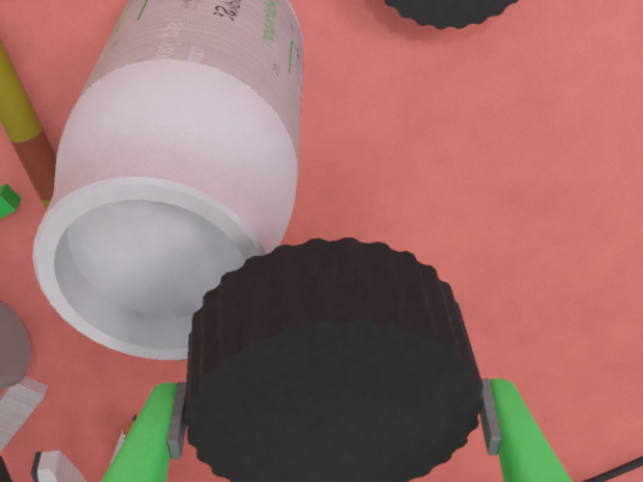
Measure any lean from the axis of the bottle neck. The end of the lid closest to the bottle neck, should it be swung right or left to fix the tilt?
It should be swung right.
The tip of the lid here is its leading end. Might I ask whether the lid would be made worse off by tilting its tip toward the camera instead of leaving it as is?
Yes
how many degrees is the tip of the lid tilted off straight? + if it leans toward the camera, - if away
+2.4°
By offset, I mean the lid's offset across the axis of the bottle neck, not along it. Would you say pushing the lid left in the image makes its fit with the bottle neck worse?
No
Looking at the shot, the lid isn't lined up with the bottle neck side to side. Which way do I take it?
Left
